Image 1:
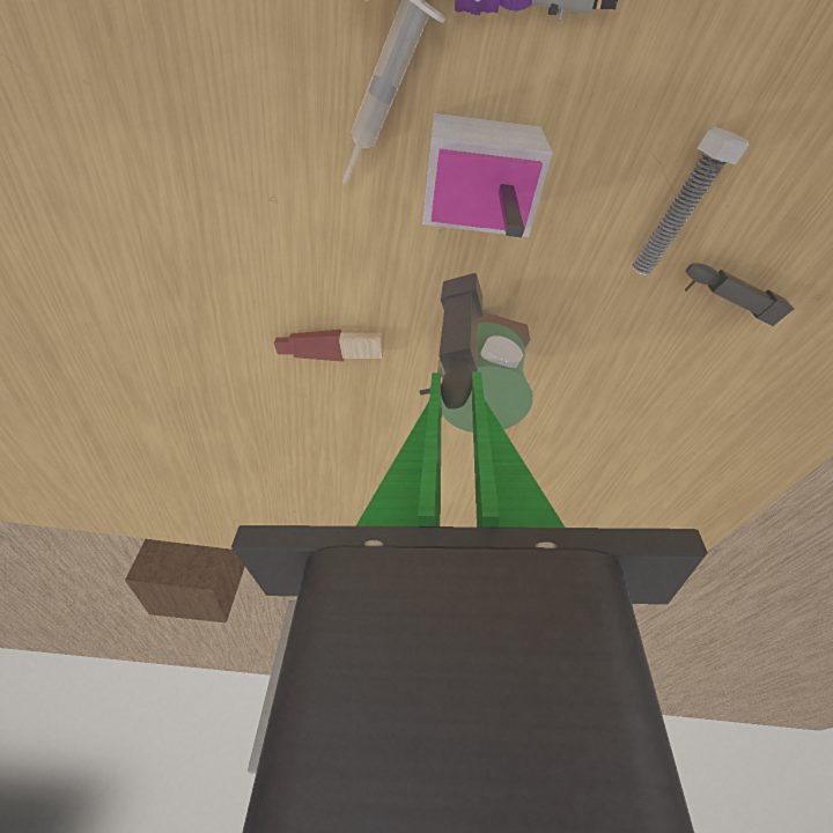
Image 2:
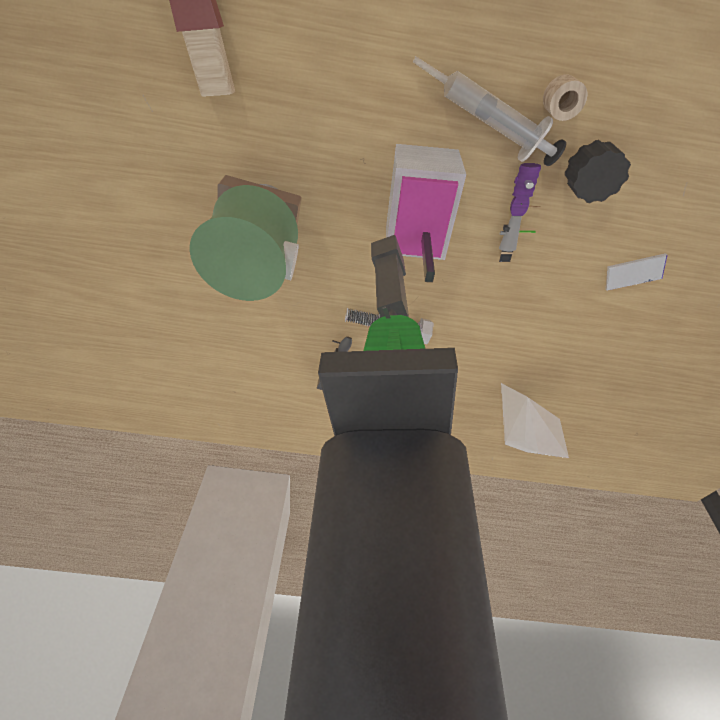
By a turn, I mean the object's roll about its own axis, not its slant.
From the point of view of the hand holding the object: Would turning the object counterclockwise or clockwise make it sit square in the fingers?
Clockwise

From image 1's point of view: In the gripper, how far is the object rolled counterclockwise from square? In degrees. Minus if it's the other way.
15
